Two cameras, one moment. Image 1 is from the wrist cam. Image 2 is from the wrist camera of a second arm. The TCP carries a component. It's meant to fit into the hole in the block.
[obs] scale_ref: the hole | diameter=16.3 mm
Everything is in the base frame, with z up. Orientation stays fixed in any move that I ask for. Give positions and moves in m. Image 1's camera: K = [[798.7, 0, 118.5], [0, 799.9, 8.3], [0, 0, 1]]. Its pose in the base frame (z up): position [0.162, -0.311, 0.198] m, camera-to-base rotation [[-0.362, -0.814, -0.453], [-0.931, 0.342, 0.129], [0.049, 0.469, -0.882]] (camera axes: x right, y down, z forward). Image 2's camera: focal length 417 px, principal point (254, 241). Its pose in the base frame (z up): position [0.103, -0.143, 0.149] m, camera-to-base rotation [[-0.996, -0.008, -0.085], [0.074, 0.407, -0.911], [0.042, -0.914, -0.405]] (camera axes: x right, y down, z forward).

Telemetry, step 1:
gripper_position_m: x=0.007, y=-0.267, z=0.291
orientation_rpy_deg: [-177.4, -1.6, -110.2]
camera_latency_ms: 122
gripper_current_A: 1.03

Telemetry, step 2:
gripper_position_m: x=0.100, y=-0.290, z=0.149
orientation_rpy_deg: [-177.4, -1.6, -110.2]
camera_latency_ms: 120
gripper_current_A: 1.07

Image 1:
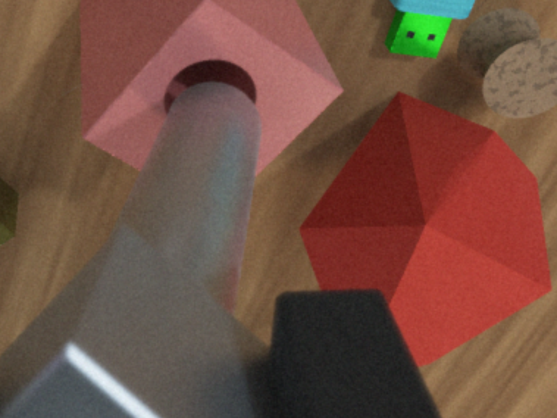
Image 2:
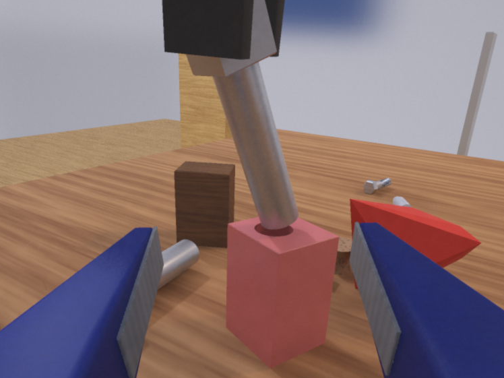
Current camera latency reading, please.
120 ms
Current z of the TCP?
0.149
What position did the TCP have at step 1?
x=0.007, y=-0.267, z=0.291
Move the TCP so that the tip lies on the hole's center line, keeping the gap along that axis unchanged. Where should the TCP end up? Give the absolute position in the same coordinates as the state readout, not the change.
x=0.102, y=-0.291, z=0.149
